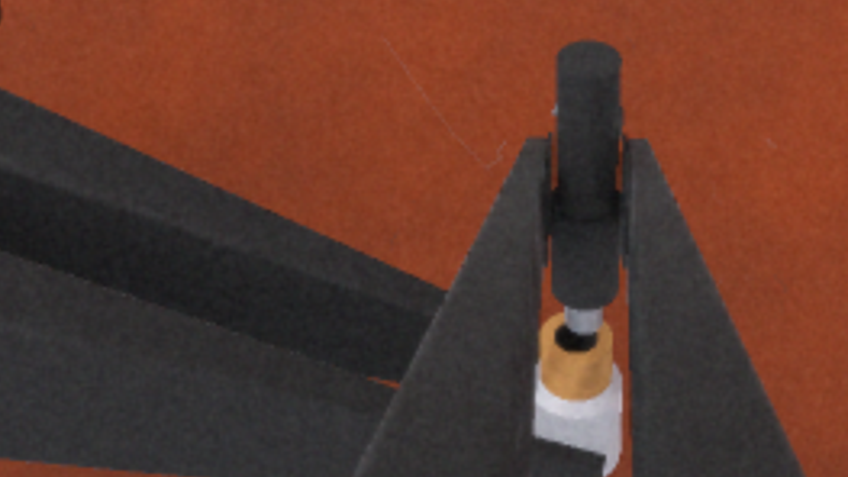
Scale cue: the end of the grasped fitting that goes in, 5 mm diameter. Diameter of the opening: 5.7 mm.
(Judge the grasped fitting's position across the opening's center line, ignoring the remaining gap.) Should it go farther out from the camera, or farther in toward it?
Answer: Farther out from the camera, 3.7 mm.
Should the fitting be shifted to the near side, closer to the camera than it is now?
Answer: No
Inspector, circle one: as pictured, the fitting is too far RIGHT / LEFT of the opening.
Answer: Right
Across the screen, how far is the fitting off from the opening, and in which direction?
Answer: 1.0 mm to the right
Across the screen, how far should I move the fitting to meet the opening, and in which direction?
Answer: 1.0 mm to the left
